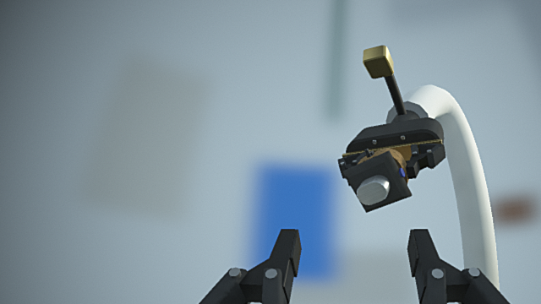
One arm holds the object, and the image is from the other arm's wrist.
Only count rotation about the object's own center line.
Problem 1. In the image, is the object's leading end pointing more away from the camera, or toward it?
toward
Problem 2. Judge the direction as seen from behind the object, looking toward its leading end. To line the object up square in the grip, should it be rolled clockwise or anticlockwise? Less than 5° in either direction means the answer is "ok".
anticlockwise
